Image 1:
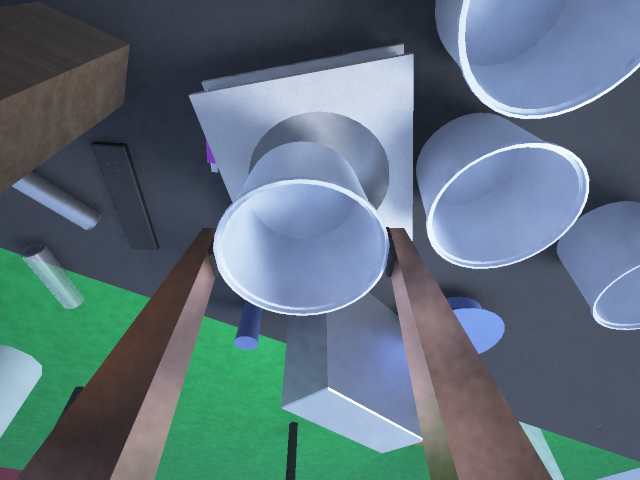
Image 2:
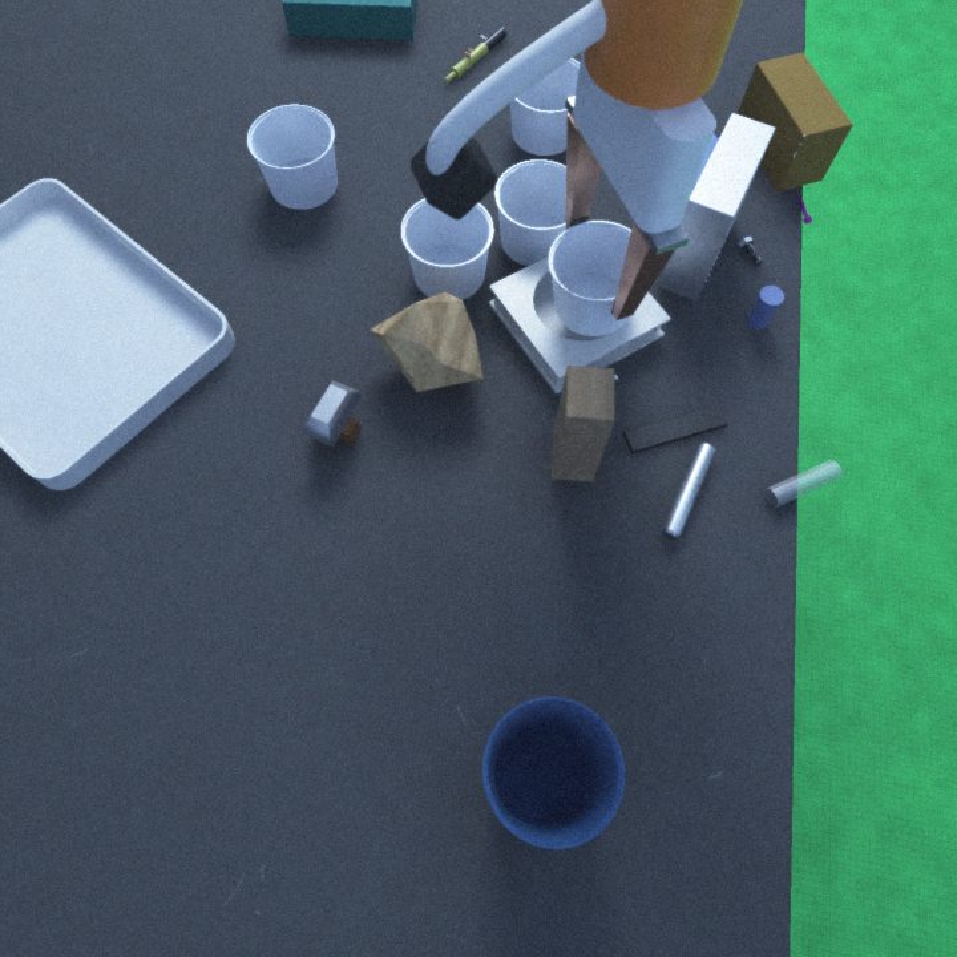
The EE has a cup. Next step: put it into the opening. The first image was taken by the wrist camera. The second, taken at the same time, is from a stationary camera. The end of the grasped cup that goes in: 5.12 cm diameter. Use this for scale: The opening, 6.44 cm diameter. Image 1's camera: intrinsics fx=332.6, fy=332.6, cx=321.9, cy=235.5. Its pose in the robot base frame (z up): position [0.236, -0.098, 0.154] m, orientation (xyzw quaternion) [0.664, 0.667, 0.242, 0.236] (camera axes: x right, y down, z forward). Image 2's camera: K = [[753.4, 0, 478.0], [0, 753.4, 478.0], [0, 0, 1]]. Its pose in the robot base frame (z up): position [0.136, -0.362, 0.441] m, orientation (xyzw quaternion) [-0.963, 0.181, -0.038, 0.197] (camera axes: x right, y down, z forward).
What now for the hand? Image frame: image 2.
Tilt the cup's tail end 4° to the right, pivoting on its leading end. Shift the cup 8.6 mm to the left. Then slide it straight in.
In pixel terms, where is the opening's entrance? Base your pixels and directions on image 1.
[319, 182]
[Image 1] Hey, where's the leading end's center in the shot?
[303, 195]
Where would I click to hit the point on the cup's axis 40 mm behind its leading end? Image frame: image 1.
[302, 249]
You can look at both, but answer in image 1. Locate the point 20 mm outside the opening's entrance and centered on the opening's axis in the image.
[319, 207]
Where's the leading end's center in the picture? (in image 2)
[593, 304]
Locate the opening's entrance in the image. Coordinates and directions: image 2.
[580, 300]
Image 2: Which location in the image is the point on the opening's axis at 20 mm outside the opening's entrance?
[584, 281]
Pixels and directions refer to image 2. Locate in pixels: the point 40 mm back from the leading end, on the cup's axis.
[598, 264]
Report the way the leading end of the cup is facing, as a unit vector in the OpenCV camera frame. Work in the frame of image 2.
[0.06, 0.40, 0.91]
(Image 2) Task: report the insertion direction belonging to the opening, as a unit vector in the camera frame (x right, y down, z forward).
[0.00, 0.39, 0.92]
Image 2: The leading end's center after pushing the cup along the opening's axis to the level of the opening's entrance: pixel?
[592, 306]
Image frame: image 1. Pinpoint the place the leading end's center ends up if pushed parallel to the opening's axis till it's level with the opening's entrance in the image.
[303, 192]
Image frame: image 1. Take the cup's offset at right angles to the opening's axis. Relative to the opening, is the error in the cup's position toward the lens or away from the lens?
Away from the lens
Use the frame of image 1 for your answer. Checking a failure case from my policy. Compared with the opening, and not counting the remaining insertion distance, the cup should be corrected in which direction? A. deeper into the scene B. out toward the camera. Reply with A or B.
B
